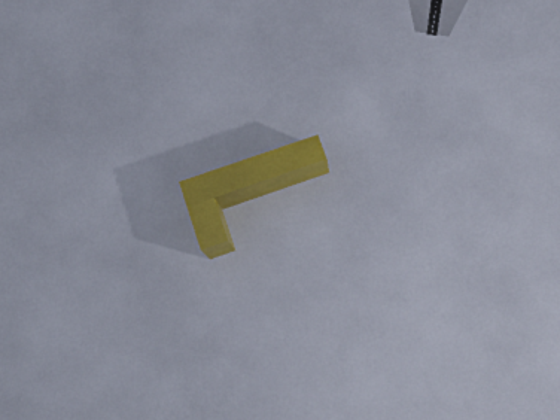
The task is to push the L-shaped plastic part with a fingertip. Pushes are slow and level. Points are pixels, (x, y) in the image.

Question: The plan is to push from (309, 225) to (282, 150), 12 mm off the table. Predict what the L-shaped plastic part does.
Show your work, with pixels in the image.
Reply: In the image, it goes mostly up.
The center of mass is at (245, 189).
The push's line passes right of the center of mass.
Pushing up, right of the center of mass, turns it counterclockwise.
Answer: It slides, and turns counterclockwise by about 30° (seen from above).
